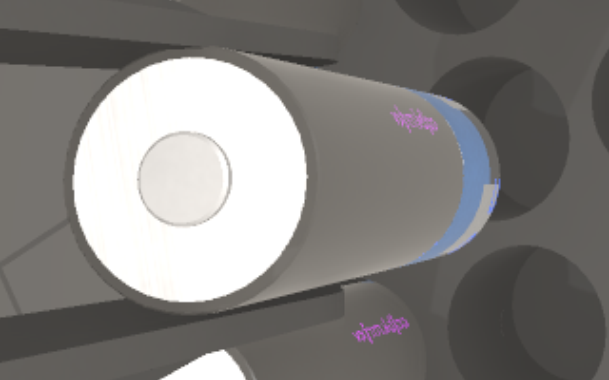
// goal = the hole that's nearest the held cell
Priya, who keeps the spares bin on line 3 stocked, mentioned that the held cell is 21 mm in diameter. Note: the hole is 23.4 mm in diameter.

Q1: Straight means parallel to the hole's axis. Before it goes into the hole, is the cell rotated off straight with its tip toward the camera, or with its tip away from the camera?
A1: It's rotated with its tip away from the camera.

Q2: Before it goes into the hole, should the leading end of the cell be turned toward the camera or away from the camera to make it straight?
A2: toward

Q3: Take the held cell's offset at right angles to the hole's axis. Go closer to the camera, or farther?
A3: Closer.

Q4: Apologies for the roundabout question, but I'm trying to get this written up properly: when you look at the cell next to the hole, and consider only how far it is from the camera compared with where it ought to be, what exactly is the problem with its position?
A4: It's too far from the camera

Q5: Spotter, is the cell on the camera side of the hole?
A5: No

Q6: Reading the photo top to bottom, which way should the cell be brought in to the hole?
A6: Toward the top
